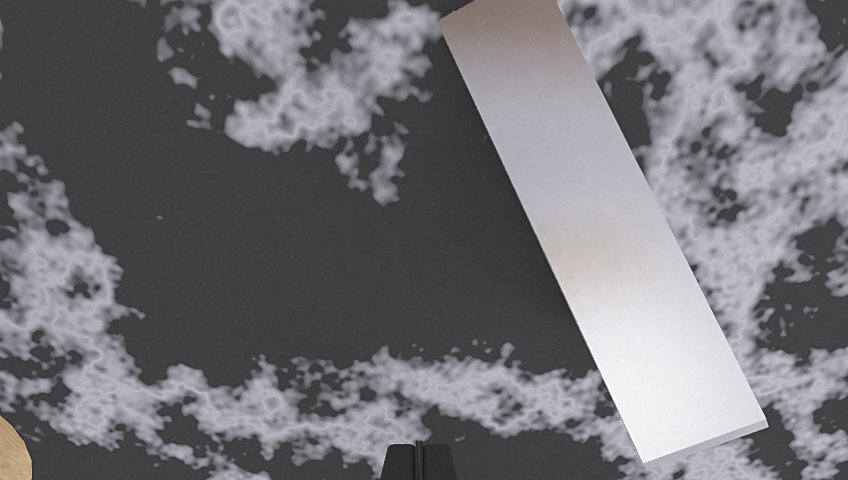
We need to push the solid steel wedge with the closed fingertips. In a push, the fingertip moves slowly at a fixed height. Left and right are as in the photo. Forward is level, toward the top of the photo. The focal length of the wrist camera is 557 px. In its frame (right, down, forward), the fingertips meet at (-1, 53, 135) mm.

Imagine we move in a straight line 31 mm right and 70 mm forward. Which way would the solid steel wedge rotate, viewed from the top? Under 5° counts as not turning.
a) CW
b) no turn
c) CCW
a
